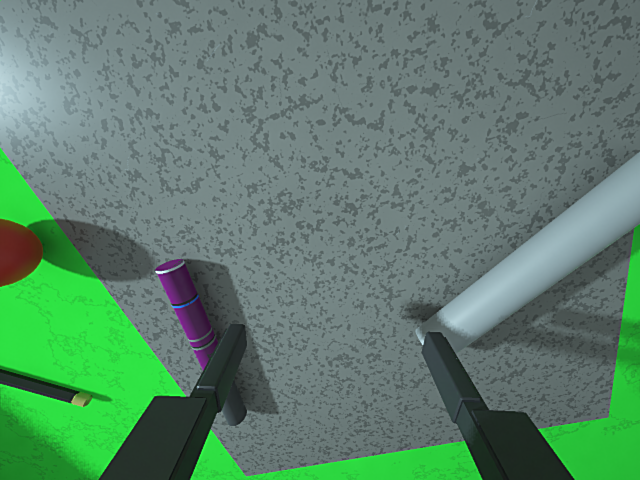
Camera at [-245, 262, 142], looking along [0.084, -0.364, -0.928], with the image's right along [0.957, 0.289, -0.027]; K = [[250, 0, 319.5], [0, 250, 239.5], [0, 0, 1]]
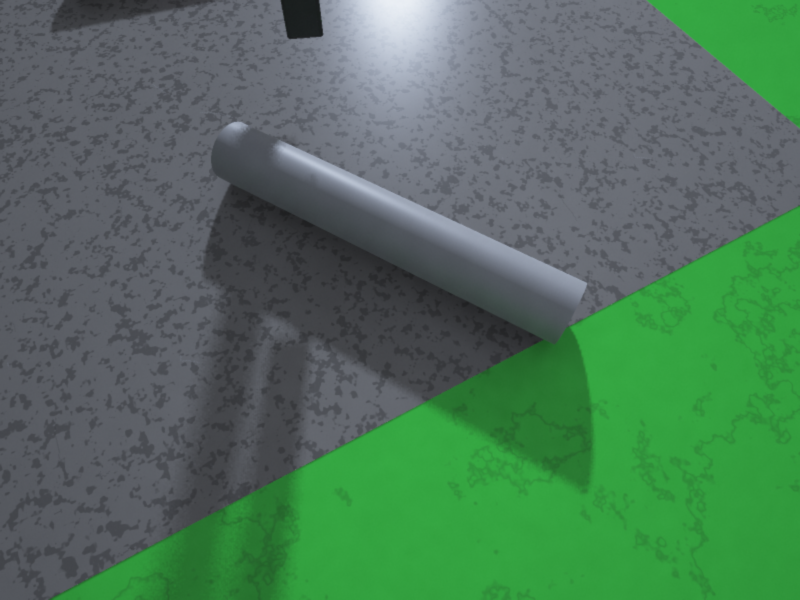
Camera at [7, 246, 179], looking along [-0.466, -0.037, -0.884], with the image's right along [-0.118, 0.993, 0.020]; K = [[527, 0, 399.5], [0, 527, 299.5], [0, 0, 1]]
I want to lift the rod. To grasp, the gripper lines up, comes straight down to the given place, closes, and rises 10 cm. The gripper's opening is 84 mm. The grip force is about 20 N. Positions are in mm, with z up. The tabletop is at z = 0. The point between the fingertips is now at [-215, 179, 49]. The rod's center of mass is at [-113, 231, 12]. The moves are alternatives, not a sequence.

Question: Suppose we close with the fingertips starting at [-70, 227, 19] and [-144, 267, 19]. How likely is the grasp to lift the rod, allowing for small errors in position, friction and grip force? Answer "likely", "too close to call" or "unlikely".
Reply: too close to call

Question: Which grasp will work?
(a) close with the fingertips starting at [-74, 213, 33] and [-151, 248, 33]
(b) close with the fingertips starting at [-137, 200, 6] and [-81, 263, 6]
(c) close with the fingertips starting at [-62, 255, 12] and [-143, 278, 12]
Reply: (c)
